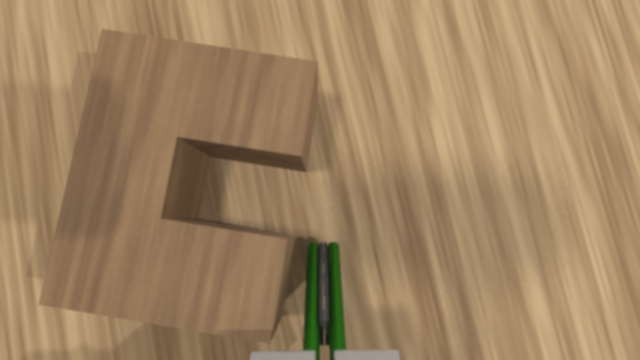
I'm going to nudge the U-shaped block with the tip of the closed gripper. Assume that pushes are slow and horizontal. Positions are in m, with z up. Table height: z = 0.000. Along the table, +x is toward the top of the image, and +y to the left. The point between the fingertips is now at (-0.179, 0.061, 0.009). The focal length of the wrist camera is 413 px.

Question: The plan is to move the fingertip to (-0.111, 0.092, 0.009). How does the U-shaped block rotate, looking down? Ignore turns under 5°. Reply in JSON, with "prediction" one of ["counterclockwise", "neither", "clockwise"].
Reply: {"prediction": "counterclockwise"}
